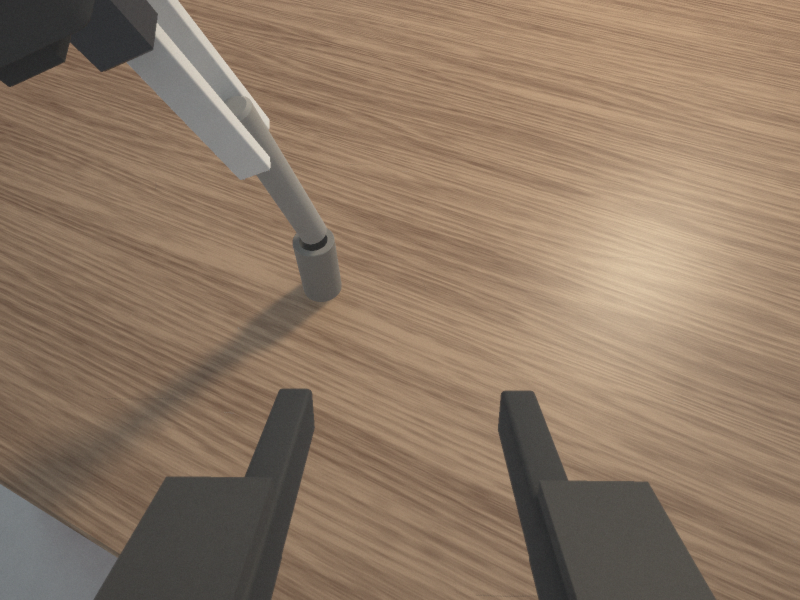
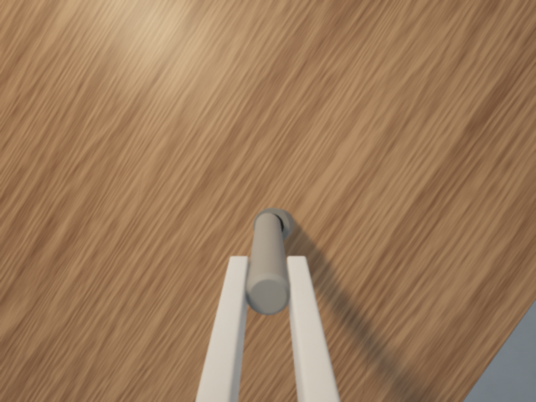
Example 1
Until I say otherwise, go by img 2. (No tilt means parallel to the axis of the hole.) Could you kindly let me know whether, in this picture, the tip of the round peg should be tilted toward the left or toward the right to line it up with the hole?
The tip should be tilted toward the right.
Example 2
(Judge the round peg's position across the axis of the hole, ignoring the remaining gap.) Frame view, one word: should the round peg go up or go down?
down
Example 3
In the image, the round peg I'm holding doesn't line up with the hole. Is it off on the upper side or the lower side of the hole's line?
upper
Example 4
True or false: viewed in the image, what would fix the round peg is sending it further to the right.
True
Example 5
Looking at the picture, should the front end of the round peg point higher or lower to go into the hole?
lower
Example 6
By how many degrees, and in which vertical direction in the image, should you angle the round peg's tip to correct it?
13° down
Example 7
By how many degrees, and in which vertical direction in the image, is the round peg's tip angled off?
13° up
